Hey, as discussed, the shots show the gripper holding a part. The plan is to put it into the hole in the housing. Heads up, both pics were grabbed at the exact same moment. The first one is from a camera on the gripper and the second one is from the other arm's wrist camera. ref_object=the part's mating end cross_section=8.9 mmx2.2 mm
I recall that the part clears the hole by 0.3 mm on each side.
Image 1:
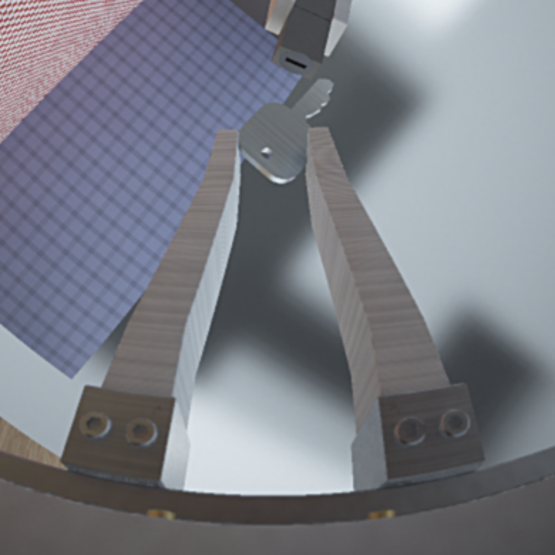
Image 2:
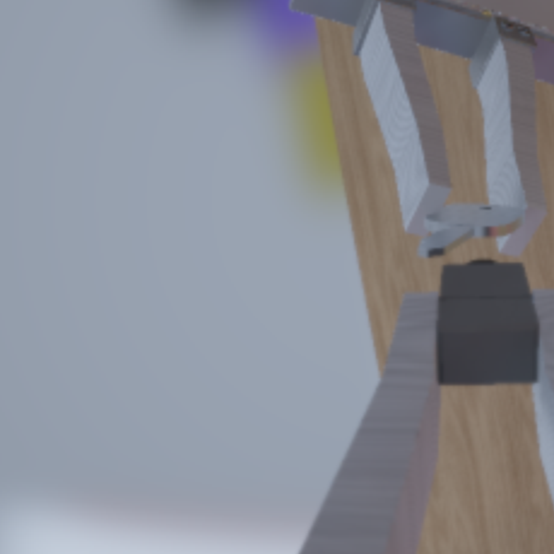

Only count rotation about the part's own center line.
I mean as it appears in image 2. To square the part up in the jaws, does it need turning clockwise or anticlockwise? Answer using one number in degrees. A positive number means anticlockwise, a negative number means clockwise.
-21
